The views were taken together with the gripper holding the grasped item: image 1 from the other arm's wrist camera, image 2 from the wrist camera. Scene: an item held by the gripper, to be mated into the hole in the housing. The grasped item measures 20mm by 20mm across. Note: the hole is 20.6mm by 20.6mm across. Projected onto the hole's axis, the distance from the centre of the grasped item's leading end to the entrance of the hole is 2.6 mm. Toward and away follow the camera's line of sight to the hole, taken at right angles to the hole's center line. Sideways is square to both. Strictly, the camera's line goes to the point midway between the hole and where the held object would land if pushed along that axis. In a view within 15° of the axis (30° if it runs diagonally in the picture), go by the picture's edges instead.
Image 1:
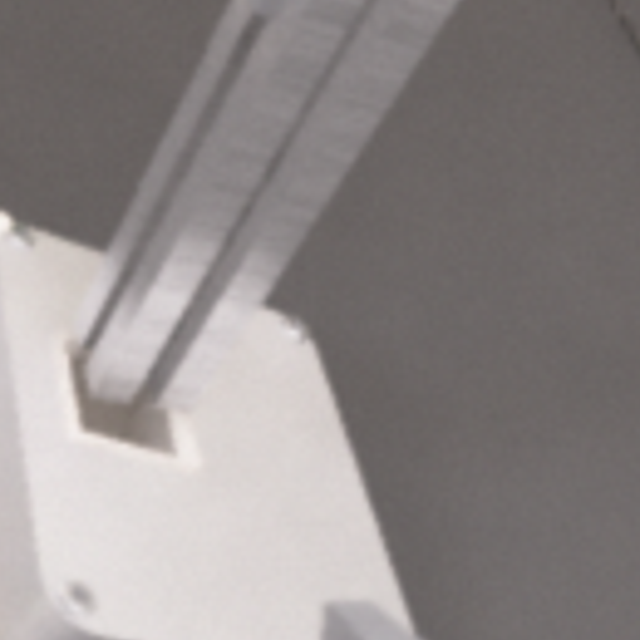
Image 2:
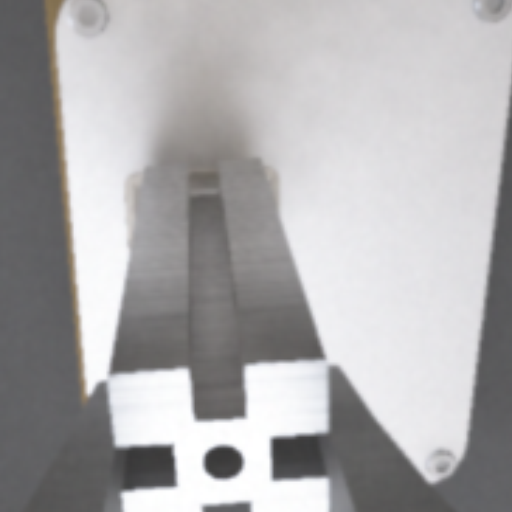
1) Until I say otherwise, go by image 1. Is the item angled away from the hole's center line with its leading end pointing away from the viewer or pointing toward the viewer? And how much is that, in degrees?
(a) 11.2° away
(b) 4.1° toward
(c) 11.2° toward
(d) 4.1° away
d

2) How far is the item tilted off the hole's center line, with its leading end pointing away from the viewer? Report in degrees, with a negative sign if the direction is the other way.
4.1

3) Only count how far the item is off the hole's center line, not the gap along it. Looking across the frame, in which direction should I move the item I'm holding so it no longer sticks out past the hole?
To the right.

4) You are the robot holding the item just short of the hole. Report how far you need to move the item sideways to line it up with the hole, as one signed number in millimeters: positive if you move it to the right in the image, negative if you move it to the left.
+3.0 mm

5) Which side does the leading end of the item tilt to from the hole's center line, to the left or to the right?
right

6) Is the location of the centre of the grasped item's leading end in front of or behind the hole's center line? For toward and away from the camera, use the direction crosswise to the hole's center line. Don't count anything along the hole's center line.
behind

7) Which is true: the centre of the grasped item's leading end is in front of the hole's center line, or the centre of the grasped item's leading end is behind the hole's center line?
behind

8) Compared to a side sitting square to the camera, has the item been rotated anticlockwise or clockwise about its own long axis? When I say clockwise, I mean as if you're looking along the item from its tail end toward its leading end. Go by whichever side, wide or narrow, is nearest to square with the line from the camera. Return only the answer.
anticlockwise
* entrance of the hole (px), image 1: [128, 398]
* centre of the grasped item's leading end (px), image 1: [131, 366]
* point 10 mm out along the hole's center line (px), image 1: [156, 359]
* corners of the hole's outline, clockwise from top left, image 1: [72, 346], [165, 374], [184, 452], [87, 425]
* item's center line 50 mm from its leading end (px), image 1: [268, 124]
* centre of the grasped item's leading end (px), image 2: [206, 219]
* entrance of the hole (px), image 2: [204, 248]
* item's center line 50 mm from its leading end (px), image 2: [214, 327]
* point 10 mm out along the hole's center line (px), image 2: [211, 265]
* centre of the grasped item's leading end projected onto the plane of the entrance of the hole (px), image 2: [204, 215]
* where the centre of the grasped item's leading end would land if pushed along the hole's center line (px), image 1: [124, 376]
